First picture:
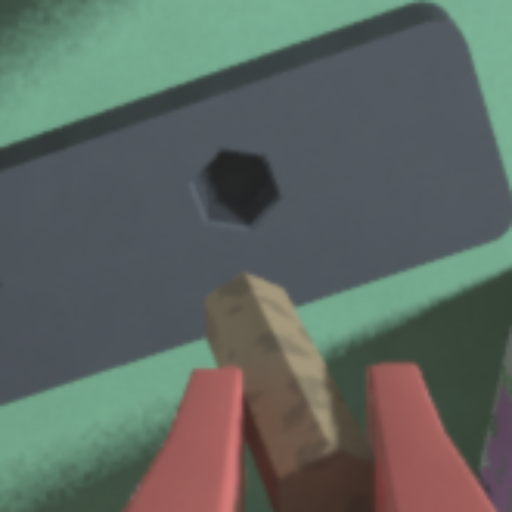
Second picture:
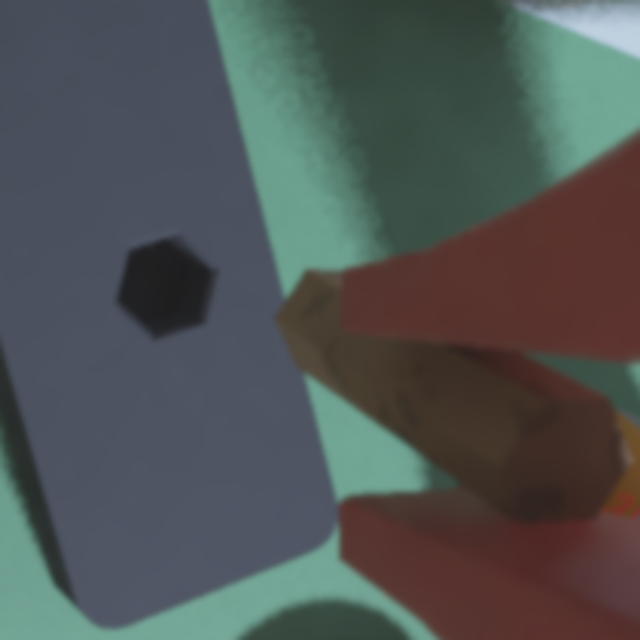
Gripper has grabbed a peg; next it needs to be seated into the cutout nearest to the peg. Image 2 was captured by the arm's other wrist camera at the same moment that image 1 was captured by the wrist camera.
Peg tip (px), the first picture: (245, 314)
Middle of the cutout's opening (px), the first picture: (235, 190)
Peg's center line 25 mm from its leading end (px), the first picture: (313, 461)
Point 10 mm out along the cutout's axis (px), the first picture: (237, 224)
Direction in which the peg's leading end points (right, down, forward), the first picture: [-0.20, -0.36, 0.91]
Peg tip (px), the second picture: (327, 318)
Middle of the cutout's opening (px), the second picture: (166, 284)
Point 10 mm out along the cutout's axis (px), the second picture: (205, 292)
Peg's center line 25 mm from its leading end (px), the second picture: (517, 433)
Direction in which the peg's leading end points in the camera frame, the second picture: [-0.41, -0.22, 0.89]
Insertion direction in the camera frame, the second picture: [-0.41, -0.06, 0.91]
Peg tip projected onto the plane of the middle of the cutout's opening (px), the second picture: (173, 287)
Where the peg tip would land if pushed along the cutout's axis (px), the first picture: (237, 184)
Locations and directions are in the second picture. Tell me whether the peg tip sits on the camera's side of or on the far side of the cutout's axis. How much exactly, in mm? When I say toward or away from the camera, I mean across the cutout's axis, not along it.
Far side, 1 mm
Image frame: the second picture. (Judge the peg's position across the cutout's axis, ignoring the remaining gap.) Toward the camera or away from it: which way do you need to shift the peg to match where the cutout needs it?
Toward
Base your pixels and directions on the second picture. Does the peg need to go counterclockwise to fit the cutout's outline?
Yes
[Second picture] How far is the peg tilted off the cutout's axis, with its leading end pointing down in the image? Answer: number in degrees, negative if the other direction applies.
-9
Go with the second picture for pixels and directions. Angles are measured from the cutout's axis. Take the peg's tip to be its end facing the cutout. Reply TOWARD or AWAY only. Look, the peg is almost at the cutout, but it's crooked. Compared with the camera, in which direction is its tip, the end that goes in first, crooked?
TOWARD
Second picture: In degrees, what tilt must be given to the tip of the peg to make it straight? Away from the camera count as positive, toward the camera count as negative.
+2°
